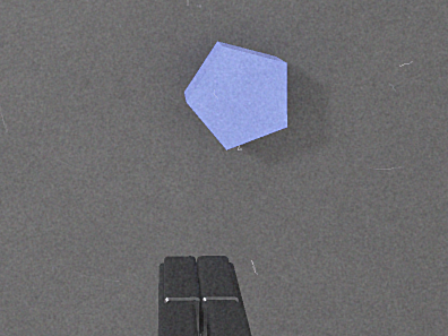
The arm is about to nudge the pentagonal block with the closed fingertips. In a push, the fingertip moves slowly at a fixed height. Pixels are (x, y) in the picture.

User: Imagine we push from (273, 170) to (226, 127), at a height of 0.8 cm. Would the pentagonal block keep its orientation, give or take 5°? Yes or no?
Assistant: No
